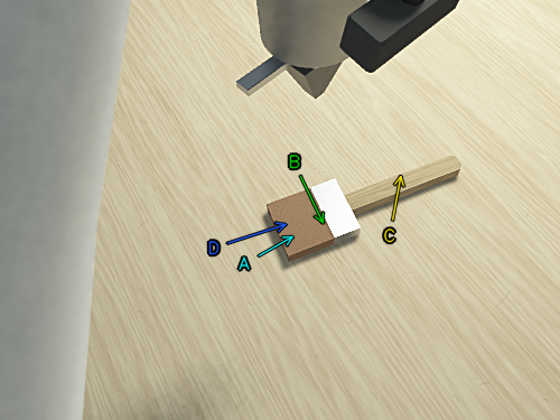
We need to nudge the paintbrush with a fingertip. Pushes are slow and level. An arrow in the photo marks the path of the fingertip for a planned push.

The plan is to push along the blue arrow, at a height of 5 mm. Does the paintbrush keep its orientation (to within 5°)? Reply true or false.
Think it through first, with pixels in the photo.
The push goes from (227, 243) to (285, 224).
In the photo, it goes mostly right.
The center of mass is at (348, 205).
The push's line passes through the center of mass.
Pushing right, through the center of mass, slides it with almost no turn.
Answer: true
